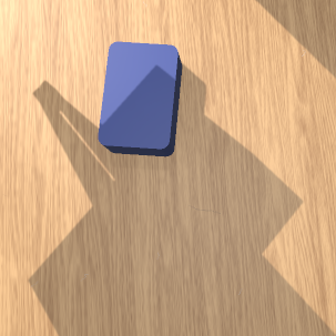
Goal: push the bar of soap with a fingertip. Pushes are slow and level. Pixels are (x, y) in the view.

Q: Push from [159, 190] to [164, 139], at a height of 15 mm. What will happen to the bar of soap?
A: It slides, and turns counterclockwise by about 10° (seen from above).
